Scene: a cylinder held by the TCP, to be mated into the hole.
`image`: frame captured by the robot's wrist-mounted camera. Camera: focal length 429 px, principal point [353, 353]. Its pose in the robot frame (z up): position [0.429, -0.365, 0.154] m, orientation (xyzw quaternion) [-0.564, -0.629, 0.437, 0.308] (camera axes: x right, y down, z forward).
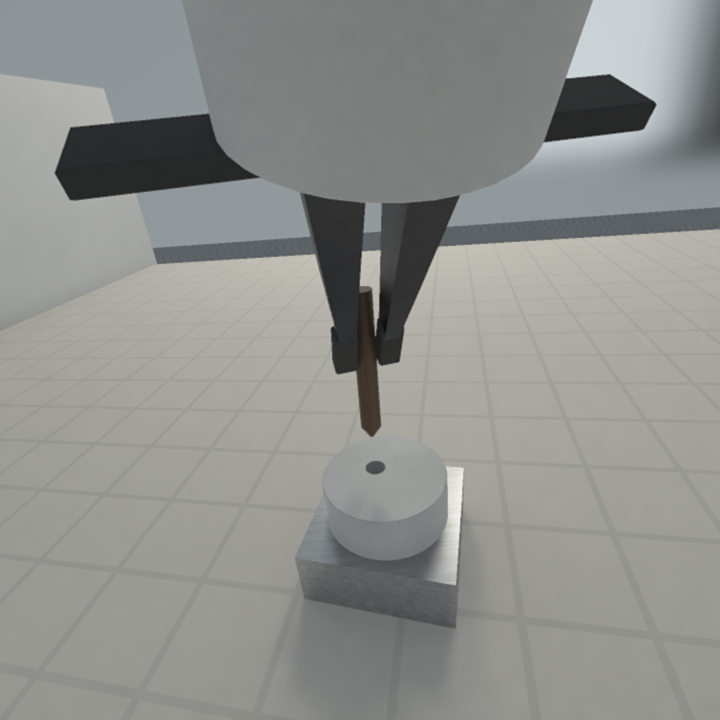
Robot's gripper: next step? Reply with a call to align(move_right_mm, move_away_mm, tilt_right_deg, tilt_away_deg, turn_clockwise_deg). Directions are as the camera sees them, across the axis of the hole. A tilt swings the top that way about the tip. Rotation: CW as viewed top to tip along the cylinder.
align(0.1, -0.1, -1, -1, 0)
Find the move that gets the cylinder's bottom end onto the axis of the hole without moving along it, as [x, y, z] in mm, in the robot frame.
[0.0, 0.1, 0.0]
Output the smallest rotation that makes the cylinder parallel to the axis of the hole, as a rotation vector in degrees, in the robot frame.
[1, 1, 0]
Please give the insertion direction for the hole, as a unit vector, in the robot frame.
[0.00, 0.00, -1.00]
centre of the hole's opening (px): [375, 467]
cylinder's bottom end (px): [371, 435]
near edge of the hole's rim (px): [376, 474]
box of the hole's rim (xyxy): [365, 460, 385, 474]
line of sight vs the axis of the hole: 50°
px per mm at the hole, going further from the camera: 1.7
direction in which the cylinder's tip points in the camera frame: [0.08, 0.91, 0.42]
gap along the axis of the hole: 15.3 mm
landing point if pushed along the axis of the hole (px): [375, 467]
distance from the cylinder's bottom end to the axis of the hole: 0.1 mm
